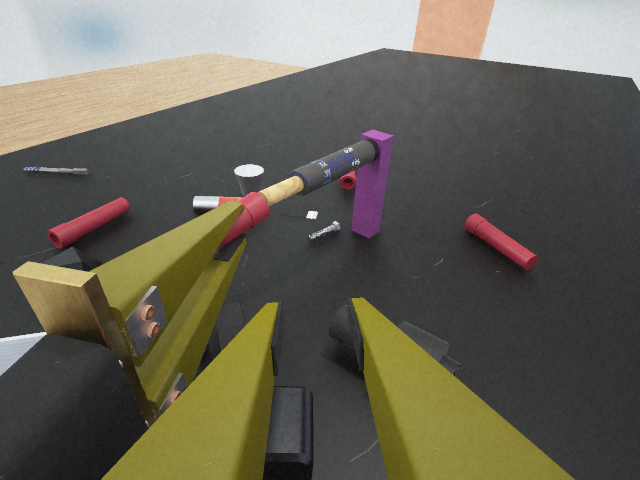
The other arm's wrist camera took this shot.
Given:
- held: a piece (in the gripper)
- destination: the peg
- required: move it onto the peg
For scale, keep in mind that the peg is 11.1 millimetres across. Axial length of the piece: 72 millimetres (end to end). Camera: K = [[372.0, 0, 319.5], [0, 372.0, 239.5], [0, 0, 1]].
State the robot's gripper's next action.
Swing the piece's tail end 7.7 degrees toward the top of the picture and 5.7 degrees toward the viewer, pivoting on its leading end. Move the piece 1.9 mm toward the top of the picture. Then slide it straight on.
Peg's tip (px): (262, 200)
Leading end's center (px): (259, 204)
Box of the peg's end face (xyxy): [256, 191, 268, 208]
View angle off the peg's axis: 55.0 degrees
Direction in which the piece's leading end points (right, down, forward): [0.64, -0.55, 0.54]
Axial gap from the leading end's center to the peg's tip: 3.3 mm
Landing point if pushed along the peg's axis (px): (263, 202)
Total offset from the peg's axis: 2.0 mm
